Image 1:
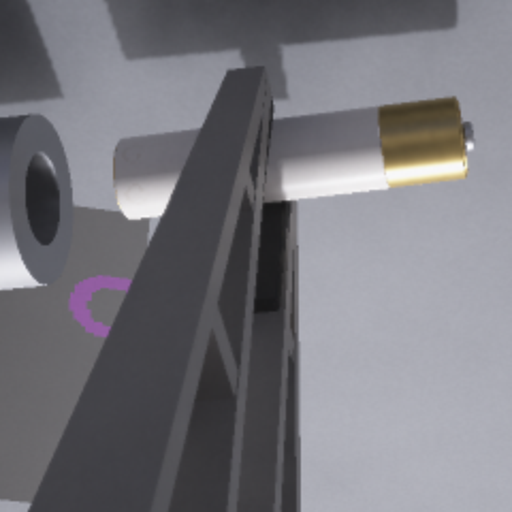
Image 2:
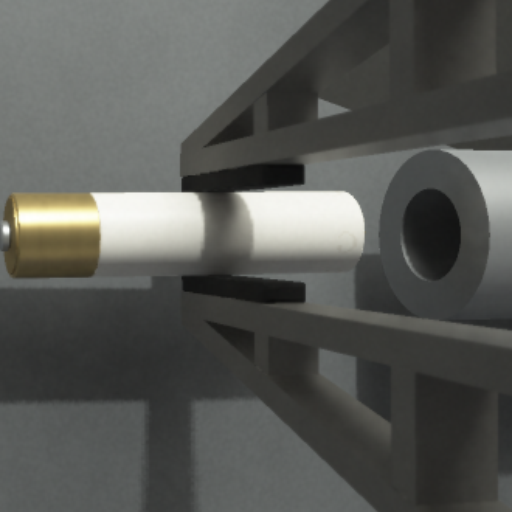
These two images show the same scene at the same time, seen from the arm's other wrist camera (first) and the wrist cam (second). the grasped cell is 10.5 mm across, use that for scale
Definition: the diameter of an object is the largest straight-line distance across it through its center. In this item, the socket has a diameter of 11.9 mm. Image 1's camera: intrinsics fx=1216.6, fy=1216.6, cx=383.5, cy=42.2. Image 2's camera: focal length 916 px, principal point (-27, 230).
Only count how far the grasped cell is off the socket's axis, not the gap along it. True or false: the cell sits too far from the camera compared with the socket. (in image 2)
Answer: True

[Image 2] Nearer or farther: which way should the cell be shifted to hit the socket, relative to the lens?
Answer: Nearer
